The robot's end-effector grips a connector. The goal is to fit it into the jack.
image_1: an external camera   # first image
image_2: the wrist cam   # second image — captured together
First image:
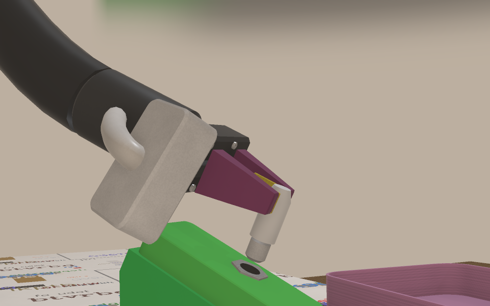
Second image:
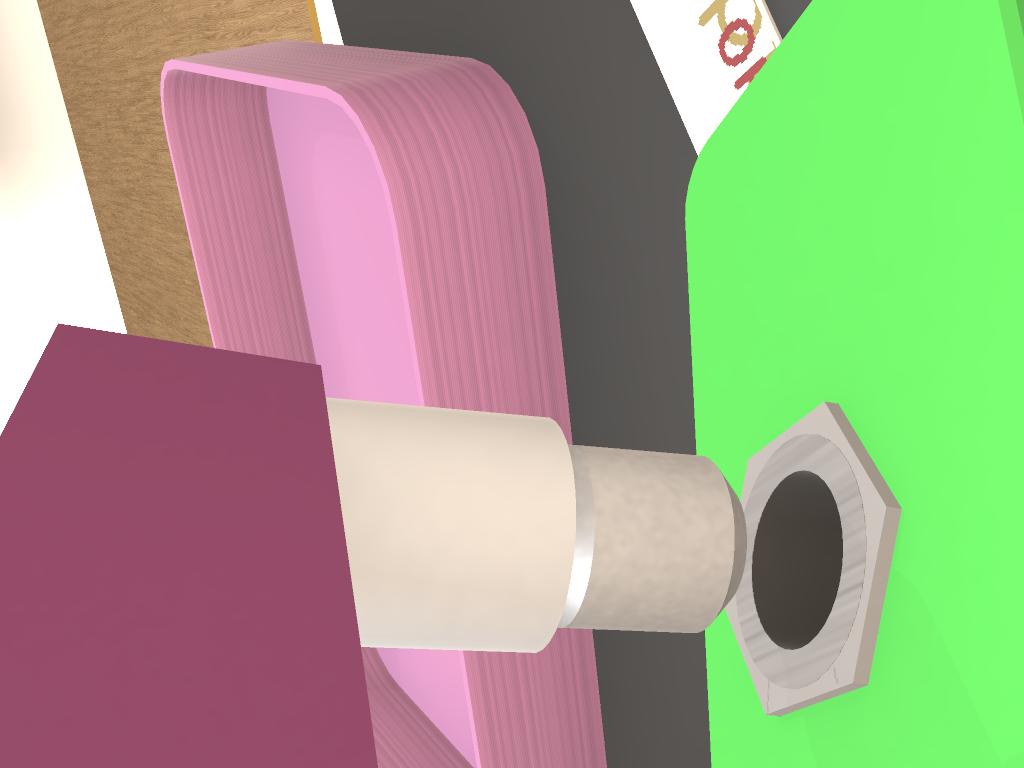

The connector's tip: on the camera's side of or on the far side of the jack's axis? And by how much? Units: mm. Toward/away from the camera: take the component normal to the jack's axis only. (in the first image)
1 mm to the camera's side
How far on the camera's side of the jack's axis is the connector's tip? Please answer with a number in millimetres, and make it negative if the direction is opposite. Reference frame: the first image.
1
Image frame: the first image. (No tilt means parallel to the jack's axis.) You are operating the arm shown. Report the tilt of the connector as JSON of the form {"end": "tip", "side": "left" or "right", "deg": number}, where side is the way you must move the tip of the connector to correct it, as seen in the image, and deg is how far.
{"end": "tip", "side": "left", "deg": 3}
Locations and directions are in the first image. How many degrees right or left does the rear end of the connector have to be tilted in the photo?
3° right.
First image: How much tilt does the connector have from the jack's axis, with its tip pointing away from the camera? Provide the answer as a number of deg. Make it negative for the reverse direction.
-2
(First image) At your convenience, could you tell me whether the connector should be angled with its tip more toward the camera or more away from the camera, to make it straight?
Away
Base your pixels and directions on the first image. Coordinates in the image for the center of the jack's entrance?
[250, 268]
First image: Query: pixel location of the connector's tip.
[253, 259]
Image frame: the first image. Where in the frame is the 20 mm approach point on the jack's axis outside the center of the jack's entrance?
[263, 240]
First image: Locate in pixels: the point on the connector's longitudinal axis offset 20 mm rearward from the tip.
[265, 229]
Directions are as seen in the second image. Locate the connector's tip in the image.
[718, 544]
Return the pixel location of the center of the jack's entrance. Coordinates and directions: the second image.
[794, 559]
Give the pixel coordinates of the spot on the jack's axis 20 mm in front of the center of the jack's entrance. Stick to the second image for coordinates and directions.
[544, 526]
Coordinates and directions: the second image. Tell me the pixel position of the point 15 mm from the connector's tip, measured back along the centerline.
[523, 532]
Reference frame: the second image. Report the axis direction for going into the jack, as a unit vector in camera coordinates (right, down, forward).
[0.95, 0.15, 0.26]
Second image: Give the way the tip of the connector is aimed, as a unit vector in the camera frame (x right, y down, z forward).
[0.96, 0.09, 0.27]
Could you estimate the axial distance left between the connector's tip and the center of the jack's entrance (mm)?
7
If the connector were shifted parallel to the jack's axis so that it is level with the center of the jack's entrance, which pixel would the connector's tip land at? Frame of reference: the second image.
[799, 555]
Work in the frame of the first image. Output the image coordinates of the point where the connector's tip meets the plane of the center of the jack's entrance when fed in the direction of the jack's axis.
[249, 269]
